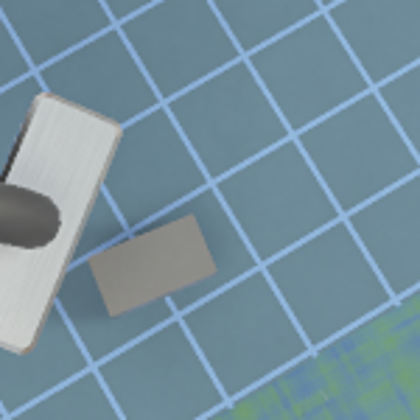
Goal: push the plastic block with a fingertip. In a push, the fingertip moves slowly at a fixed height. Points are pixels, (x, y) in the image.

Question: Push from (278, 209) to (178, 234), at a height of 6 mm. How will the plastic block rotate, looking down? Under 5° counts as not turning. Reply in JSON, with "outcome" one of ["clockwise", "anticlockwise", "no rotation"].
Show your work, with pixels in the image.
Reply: In the image, it goes mostly left.
The center of mass is at (153, 267).
The push's line passes above the center of mass.
Pushing left, above the center of mass, turns it counterclockwise.
Answer: {"outcome": "anticlockwise"}
